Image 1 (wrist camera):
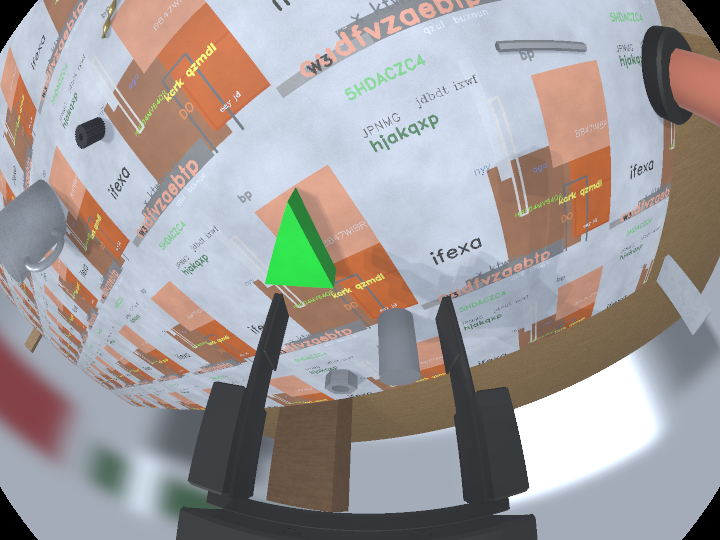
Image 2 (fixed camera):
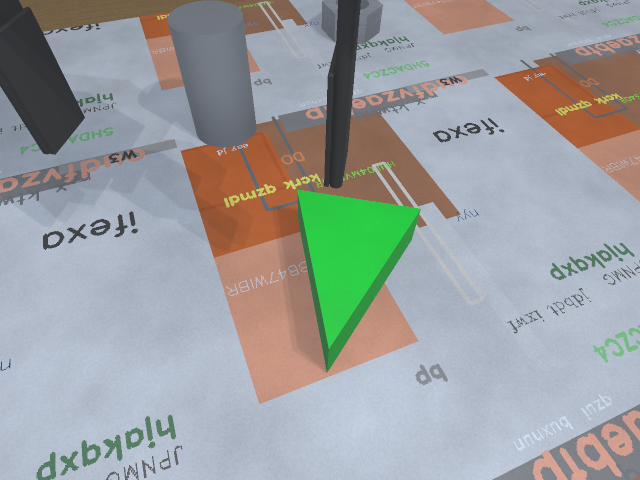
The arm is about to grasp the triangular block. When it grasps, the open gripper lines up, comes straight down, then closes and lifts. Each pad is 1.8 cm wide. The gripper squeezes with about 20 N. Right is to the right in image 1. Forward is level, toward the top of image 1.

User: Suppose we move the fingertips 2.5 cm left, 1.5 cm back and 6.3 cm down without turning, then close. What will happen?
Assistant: A finger hits the triangular block on the way in.
